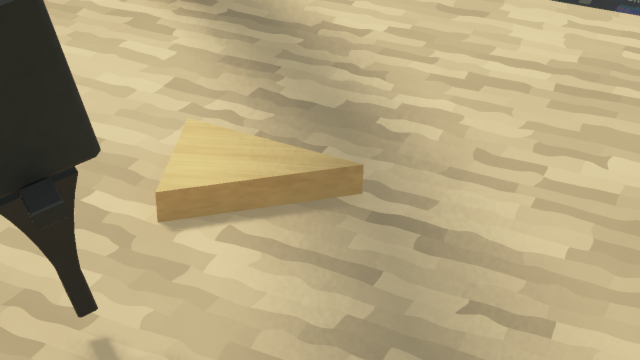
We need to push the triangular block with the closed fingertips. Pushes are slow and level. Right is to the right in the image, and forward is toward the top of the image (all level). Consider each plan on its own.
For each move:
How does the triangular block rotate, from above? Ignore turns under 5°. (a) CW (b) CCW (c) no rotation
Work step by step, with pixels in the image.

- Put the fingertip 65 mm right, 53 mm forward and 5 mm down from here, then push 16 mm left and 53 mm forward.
Center of mass: (236, 171)
Path: (270, 235) to (239, 168)
Looking along the push, its line passes 1 mm right of the center of mass.
That leaves almost no lever to turn it.
Answer: c

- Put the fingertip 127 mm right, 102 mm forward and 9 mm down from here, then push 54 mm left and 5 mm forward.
Center of mass: (236, 171)
Path: (413, 183) to (293, 176)
The line of the push goes through the center of mass.
That leaves almost no lever to turn it.
Answer: c
